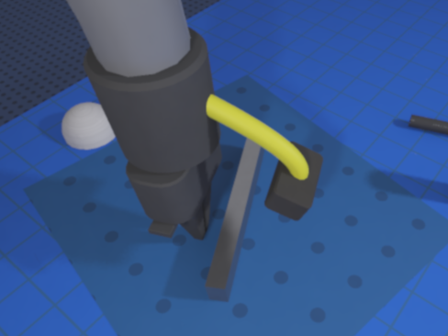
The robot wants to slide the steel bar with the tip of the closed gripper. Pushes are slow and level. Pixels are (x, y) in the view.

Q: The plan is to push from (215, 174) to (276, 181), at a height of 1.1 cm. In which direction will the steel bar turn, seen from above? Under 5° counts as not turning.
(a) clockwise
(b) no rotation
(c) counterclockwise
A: a
